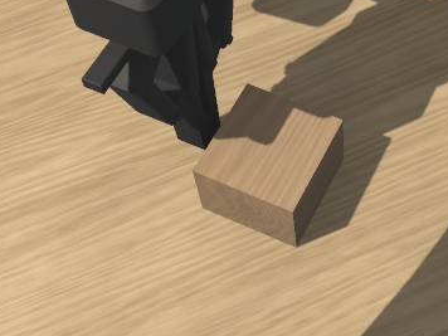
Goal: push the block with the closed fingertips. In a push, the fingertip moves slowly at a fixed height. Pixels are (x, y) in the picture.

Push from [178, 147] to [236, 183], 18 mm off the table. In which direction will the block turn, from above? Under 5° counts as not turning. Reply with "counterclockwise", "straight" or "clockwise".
counterclockwise
